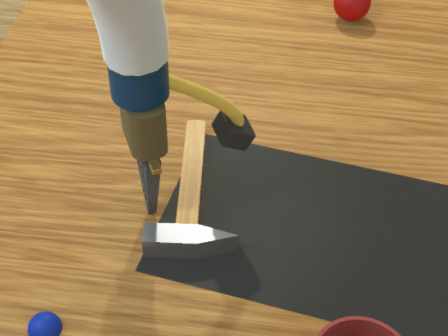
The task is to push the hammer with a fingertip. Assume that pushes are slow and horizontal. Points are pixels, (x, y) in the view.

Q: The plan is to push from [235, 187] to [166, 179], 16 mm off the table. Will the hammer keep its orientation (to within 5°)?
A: No
